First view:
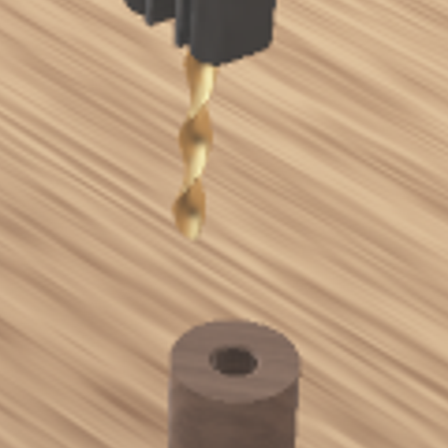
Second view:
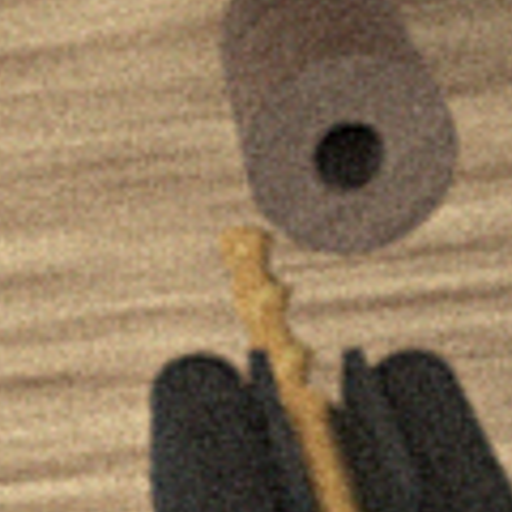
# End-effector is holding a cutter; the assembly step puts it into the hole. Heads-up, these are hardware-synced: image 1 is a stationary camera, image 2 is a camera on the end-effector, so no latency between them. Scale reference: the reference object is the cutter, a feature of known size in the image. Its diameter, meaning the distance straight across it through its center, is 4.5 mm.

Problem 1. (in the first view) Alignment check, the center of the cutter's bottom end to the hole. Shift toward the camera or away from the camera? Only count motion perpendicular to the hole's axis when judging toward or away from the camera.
toward
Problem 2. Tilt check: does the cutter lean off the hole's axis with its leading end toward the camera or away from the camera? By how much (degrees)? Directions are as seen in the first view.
toward, 1 degree
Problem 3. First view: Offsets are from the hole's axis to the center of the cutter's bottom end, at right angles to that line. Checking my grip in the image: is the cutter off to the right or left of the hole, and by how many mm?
Left, 6.9 mm
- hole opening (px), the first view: [235, 359]
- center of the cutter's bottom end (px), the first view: [187, 230]
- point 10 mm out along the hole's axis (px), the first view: [237, 301]
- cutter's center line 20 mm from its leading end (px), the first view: [197, 101]
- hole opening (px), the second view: [351, 157]
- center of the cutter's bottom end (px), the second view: [247, 238]
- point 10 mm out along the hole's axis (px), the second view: [367, 201]
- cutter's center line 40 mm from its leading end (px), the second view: [320, 476]
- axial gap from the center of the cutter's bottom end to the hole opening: 15.9 mm
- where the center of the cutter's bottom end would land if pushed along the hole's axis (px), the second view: [232, 166]
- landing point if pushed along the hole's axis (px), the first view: [185, 324]
